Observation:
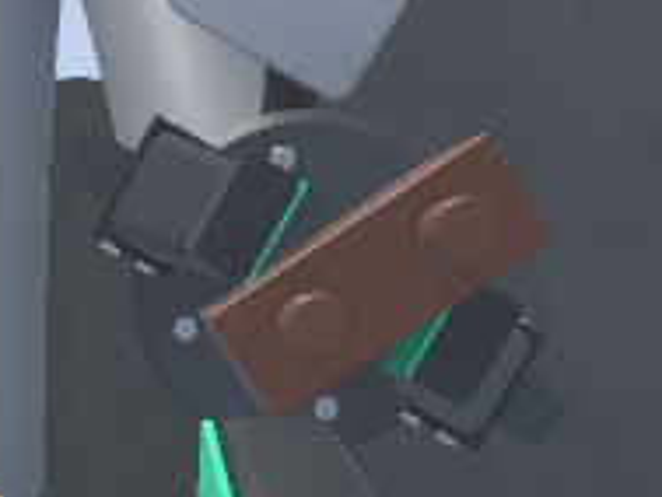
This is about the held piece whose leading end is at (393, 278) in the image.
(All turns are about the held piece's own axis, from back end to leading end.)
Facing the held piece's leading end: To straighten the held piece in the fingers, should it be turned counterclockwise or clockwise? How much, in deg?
27° counterclockwise
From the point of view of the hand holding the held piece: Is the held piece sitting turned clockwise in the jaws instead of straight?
No
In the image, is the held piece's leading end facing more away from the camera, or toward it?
Toward
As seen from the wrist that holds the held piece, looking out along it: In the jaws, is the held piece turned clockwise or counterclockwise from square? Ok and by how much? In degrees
27° counterclockwise
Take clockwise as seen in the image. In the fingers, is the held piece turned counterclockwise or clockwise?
Clockwise
